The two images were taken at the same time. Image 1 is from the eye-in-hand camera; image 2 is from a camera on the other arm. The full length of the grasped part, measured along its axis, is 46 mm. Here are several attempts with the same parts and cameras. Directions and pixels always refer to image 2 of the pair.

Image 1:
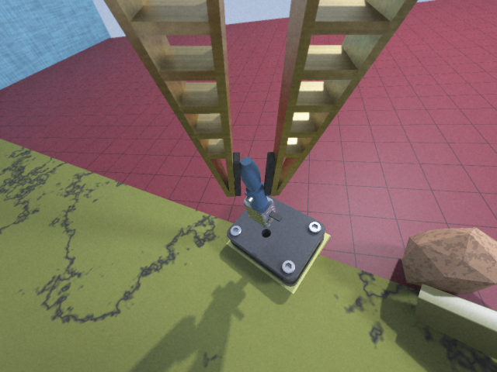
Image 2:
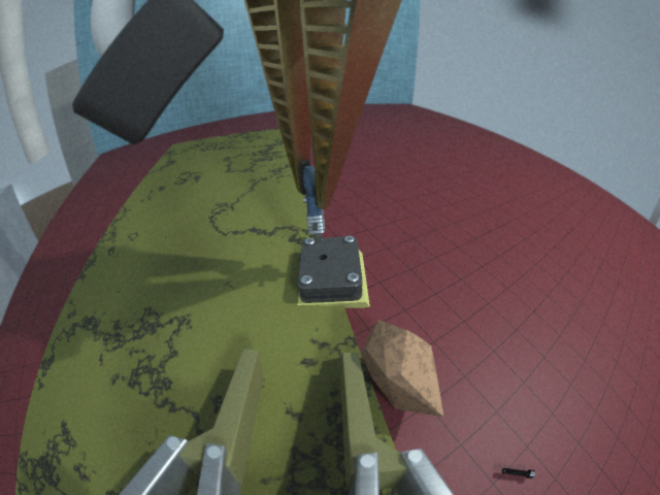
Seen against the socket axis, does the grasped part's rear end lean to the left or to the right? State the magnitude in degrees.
Left, 1°

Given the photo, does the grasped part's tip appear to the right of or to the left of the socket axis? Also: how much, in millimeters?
Left, 1.5 mm

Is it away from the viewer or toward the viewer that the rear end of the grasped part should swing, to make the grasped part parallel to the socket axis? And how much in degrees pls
Toward, 1°

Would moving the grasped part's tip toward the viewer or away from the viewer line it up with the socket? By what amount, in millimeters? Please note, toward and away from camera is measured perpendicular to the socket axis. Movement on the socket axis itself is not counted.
Away, 2.8 mm

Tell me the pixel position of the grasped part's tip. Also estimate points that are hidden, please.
x=318, y=240

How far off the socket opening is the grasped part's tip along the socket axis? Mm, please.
15.4 mm

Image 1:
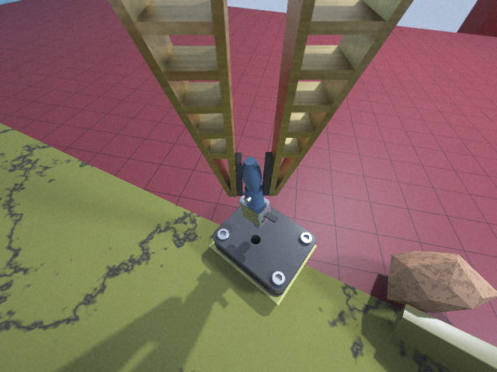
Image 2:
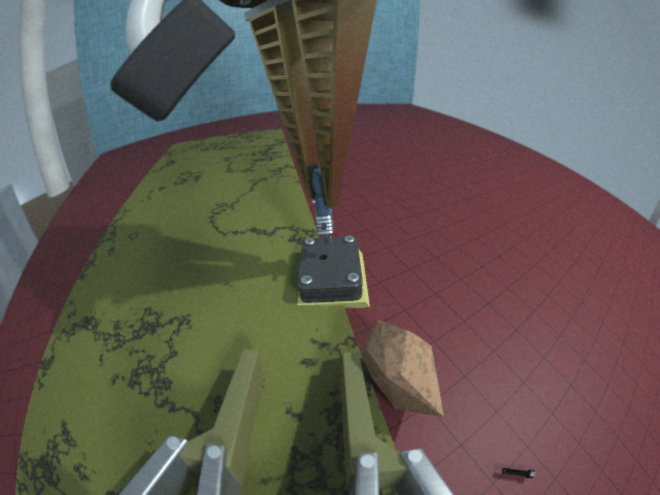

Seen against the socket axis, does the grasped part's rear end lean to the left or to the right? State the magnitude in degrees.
Left, 2°

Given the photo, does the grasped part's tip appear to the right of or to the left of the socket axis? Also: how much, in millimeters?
Right, 3.9 mm

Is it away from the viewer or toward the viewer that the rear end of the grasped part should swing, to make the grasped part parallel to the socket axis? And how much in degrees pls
Toward, 6°

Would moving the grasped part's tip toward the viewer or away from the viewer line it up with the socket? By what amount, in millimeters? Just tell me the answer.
Toward, 1.2 mm

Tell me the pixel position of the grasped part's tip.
x=327, y=241

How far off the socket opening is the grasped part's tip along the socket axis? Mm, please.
10.7 mm

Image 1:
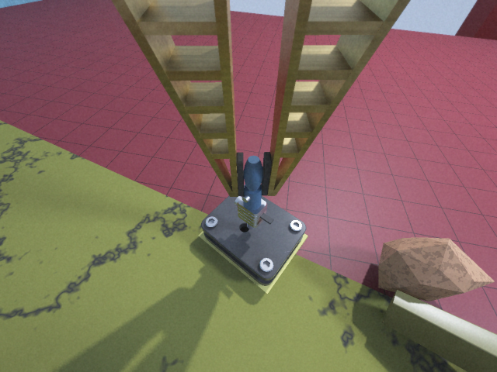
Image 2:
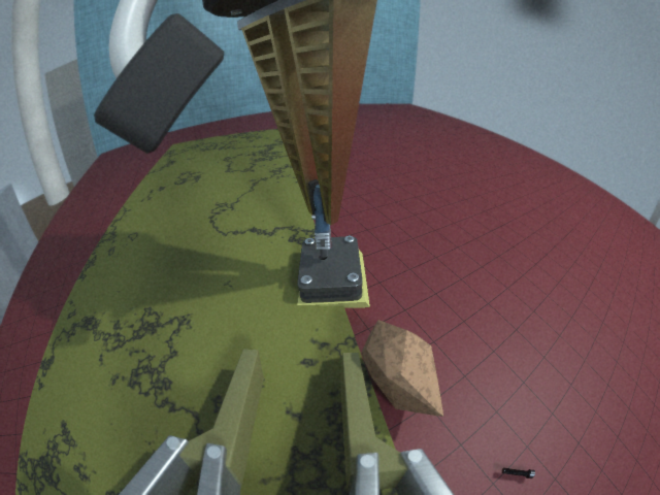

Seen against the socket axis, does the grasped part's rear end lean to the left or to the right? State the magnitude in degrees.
Right, 2°

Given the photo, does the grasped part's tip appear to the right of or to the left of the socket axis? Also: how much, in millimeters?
Right, 1.0 mm

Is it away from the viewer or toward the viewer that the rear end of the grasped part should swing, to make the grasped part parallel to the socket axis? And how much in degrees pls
Toward, 1°

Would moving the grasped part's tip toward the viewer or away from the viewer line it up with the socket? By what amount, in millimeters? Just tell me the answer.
Away, 3.8 mm

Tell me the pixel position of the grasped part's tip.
x=324, y=255

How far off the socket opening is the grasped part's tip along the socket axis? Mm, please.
4.5 mm
